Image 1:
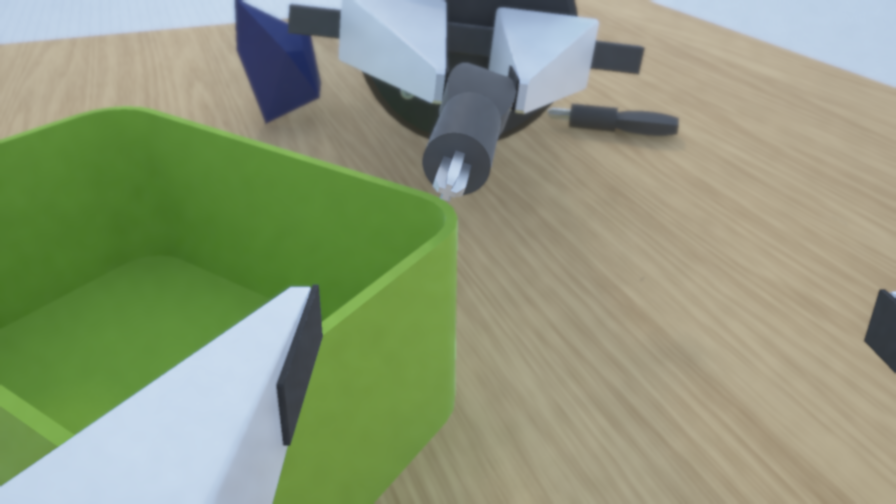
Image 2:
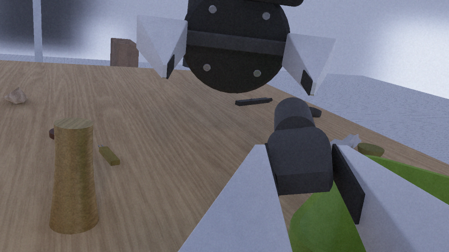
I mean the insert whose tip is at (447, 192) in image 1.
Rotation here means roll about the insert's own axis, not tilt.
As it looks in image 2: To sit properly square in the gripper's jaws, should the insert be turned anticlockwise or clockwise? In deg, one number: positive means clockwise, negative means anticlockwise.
10

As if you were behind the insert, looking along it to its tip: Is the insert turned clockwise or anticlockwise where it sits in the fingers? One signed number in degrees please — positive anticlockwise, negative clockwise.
10

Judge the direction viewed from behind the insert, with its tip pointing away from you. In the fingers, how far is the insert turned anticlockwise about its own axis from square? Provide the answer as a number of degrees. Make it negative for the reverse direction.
10

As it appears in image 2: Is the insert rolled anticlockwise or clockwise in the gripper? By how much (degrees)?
Anticlockwise, 10 deg
